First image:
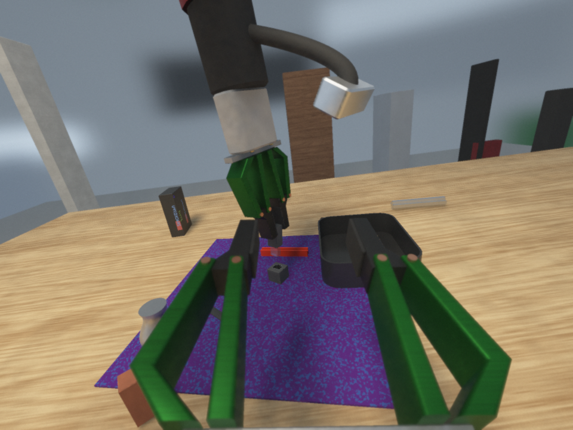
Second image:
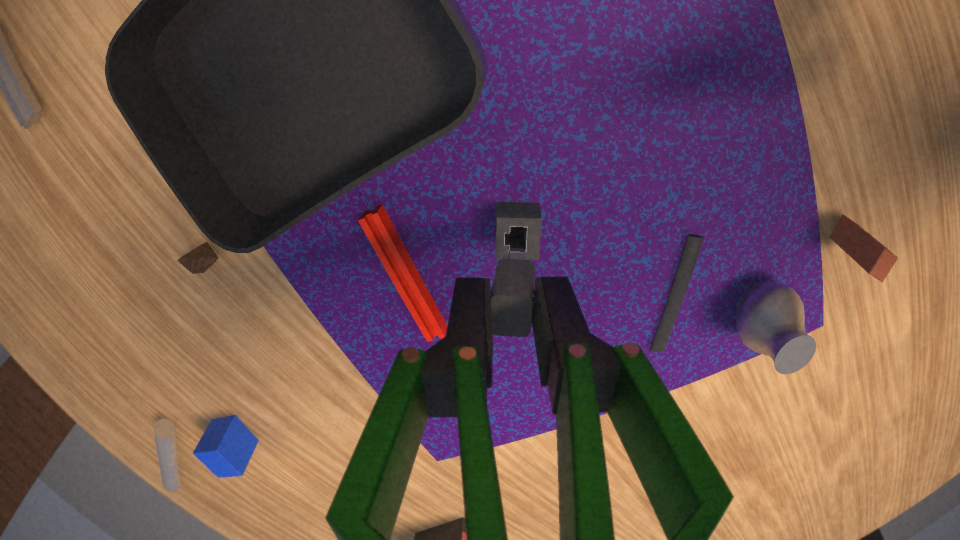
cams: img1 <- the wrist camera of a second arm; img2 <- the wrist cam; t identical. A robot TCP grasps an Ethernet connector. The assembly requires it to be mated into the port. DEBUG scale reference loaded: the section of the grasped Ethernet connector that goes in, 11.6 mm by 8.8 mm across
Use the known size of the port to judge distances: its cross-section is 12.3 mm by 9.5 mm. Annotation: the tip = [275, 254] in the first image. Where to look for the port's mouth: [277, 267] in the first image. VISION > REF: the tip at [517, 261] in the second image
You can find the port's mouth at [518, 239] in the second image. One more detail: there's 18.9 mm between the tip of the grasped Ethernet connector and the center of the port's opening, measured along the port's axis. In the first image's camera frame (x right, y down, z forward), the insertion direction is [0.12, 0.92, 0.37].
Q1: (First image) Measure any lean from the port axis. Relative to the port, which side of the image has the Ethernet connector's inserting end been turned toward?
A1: Left

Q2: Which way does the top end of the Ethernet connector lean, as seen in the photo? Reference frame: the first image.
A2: Right

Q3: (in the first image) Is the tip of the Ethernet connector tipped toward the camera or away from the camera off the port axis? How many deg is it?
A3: 0 degrees
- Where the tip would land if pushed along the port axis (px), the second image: [516, 240]
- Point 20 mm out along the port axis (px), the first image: [275, 254]

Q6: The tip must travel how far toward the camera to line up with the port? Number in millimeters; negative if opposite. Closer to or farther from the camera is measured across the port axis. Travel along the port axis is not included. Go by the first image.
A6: 0.8

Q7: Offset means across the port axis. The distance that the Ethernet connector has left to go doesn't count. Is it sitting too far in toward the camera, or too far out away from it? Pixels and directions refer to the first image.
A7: Too far out away from it
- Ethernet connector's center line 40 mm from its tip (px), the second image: [511, 312]
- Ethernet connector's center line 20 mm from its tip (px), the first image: [275, 241]
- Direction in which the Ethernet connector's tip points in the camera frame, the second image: [0.12, -0.44, 0.89]
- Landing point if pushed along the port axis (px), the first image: [277, 266]
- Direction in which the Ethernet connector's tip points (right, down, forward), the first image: [0.02, 0.94, 0.35]

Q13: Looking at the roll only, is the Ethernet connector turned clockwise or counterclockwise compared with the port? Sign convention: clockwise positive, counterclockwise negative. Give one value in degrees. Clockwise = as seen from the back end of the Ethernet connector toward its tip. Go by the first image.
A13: 0
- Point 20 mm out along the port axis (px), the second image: [519, 261]
